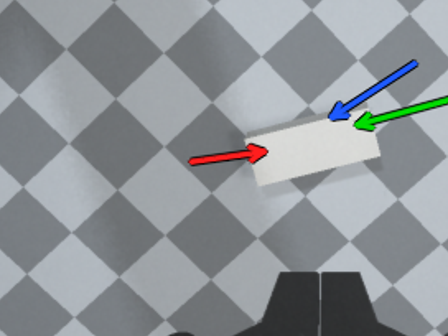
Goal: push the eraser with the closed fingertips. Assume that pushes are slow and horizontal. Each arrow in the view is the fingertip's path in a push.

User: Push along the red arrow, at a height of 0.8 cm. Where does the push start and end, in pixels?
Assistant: From (191, 161) to (263, 151)

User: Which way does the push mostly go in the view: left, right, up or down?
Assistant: right

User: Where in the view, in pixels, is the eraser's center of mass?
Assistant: (313, 143)

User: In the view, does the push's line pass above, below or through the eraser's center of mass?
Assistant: Through it

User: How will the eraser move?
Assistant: It slides along with almost no turn.
